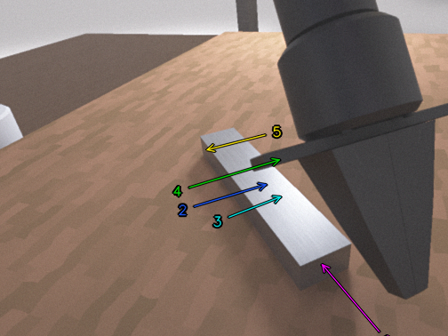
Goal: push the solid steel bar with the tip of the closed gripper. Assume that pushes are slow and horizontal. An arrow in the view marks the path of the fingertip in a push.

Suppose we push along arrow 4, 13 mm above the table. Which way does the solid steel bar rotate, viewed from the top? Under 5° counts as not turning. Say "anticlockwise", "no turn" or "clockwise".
clockwise
